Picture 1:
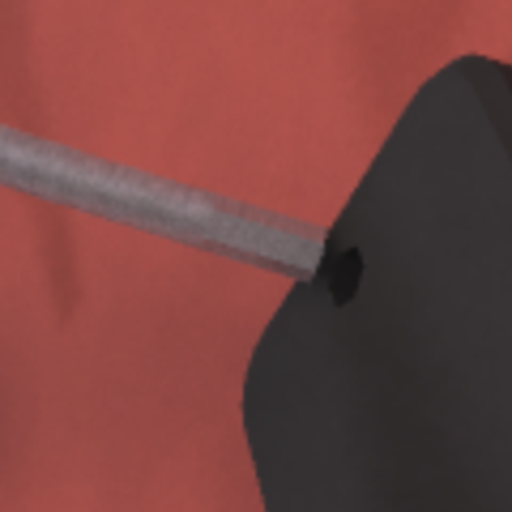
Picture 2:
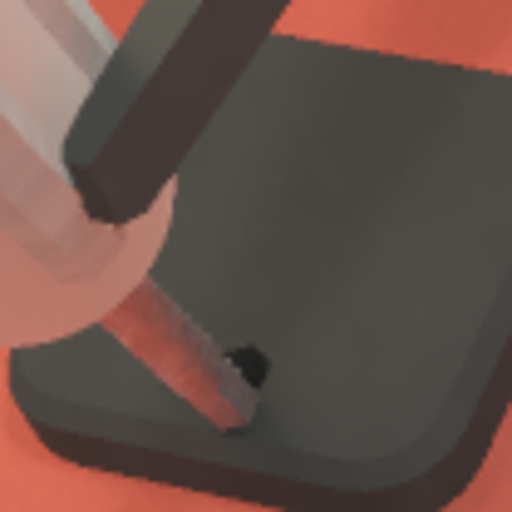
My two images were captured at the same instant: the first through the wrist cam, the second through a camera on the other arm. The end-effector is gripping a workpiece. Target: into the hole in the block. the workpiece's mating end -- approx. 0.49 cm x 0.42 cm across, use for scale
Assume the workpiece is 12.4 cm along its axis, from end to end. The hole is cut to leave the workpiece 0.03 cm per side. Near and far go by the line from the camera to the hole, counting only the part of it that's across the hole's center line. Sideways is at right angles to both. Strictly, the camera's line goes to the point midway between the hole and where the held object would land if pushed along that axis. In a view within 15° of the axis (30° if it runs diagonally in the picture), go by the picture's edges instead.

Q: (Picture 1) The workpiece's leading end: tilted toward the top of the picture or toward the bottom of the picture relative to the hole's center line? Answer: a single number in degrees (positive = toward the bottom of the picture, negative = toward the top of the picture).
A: 3

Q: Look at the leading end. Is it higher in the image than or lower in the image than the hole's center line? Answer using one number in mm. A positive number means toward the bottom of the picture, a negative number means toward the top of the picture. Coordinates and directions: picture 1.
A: -1.1

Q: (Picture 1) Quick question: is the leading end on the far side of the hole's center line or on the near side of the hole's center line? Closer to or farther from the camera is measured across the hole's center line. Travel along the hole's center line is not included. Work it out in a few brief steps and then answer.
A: Picture 1: leading end at (320, 256), hole at (346, 276)
Picture 2: leading end at (231, 403), hole at (240, 370)
Let g be the gap along the axis, d the offset away from picture 1's camera, and s the offset downward in picture 1
s ≈ -1.1 mm
In picture 1 it looks 2.5 mm out along the axis: 0.87 g + 0.49 d = 2.5
In picture 2 it looks -2.0 mm out along the axis: 0.67 g - 0.73 d - 0.15 s = -2.0
Solving: g = 0.8 mm, d = 3.7 mm
Answer: Far side

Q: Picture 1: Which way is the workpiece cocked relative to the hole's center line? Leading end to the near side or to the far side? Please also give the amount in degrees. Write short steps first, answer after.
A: If it were straight, the workpiece would be seen about 62° from end-on
It's seen about 83° from end-on
Its back end leans 83 - 62 = 21° to the far side, so its leading end points to the near side
Answer: Near side, 21 degrees
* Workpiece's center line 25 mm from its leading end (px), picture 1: (37, 167)
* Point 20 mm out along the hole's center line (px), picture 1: (129, 220)
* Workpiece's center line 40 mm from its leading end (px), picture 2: (62, 238)
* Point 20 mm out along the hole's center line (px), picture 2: (157, 210)
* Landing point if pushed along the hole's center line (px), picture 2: (234, 409)
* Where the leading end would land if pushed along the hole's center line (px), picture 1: (329, 258)
